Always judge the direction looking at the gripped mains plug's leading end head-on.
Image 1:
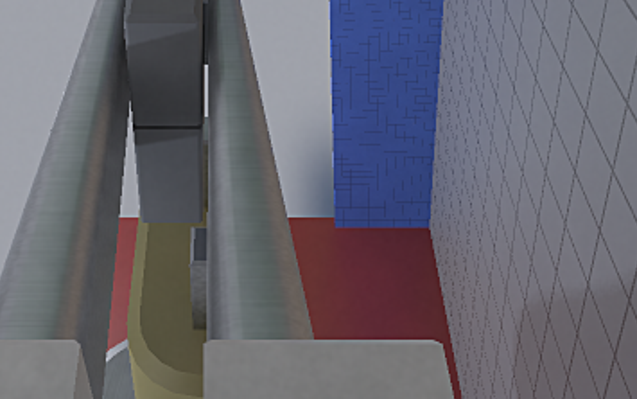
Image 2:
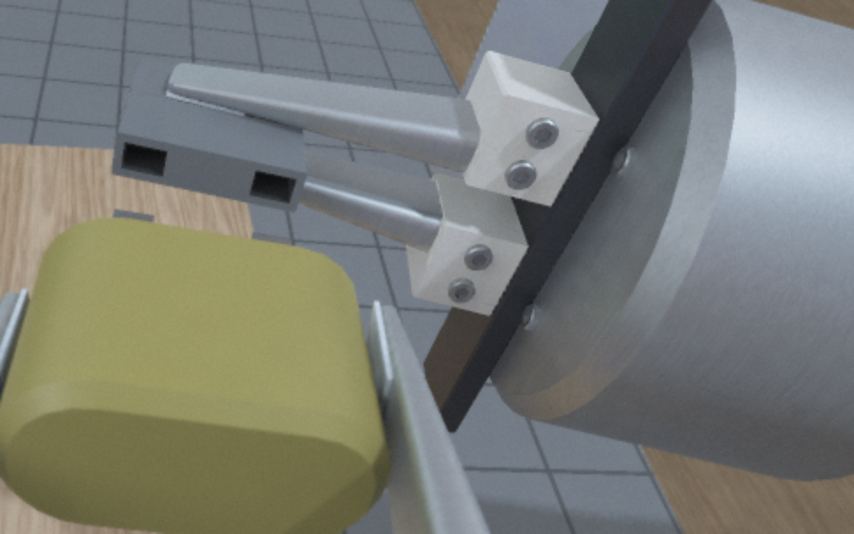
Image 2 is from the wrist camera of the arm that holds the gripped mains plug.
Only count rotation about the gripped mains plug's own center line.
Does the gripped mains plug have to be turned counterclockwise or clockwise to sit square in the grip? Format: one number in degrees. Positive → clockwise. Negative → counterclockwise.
10
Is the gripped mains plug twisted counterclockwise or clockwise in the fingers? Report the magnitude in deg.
10° counterclockwise
